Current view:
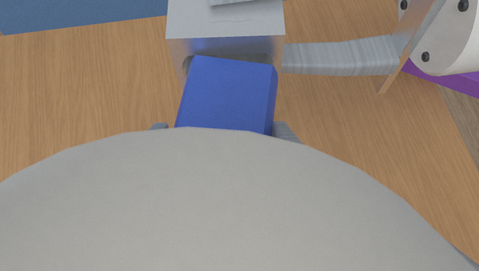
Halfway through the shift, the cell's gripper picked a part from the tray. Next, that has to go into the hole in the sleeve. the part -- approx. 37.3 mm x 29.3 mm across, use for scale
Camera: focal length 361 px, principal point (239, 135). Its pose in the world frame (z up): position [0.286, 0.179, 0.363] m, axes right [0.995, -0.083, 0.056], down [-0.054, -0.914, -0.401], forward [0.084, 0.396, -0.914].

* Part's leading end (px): (233, 75)
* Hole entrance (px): (228, 71)
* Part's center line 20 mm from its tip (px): (226, 117)
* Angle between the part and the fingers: 48°
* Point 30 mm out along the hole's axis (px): (229, 134)
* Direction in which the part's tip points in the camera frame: [0.15, -0.88, 0.45]
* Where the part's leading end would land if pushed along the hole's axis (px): (233, 67)
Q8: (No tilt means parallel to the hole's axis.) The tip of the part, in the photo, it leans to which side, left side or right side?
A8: right
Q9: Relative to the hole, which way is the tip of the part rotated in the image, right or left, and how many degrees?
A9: Right, 10 degrees
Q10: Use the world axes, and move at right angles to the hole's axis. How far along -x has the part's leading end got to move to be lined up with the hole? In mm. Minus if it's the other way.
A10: 2.1
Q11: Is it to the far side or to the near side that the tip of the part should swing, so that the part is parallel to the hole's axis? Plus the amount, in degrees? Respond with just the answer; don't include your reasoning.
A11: Near side, 3°
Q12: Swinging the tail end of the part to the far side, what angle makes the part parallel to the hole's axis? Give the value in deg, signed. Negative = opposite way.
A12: 3
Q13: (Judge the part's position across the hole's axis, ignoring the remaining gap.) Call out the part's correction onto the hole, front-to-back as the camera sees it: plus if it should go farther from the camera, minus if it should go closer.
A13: +2.5 mm
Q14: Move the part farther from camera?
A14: Yes
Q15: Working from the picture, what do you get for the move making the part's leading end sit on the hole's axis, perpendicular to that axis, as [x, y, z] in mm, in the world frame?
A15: [-2.1, 0.1, -2.6]
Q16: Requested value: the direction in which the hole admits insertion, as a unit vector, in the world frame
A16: [0.06, 1.00, -0.01]
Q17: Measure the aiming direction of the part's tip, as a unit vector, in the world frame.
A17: [0.23, 0.97, -0.05]
